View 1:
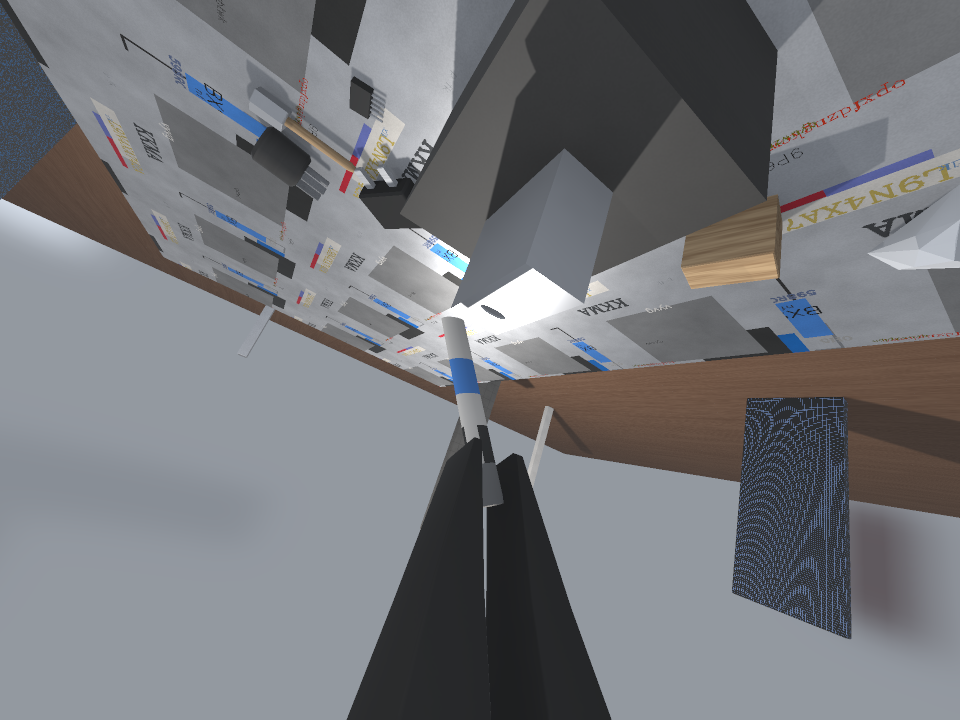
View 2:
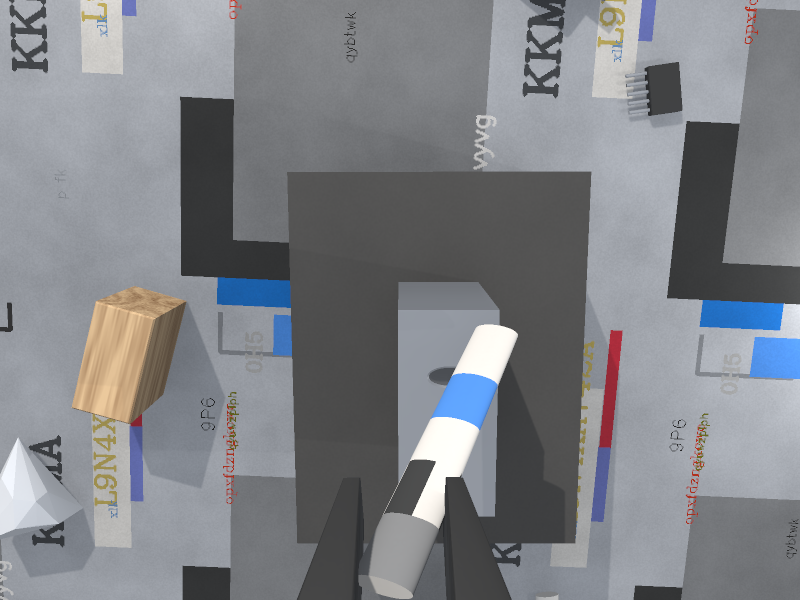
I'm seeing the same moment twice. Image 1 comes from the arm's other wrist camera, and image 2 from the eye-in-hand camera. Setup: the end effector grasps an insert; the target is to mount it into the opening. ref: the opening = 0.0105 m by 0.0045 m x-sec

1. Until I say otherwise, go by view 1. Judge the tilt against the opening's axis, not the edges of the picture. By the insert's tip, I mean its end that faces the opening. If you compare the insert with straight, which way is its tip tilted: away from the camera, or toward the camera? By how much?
Away from the camera, 15 degrees
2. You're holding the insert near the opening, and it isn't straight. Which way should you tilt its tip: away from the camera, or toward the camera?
toward
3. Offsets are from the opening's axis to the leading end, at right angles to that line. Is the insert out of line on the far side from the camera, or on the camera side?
On the far side from the camera, 7.9 mm.
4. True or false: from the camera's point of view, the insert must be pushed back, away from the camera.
False
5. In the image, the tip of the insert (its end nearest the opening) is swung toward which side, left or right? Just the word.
left
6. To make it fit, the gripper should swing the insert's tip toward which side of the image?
Right
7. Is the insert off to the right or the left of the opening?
It's off to the left.
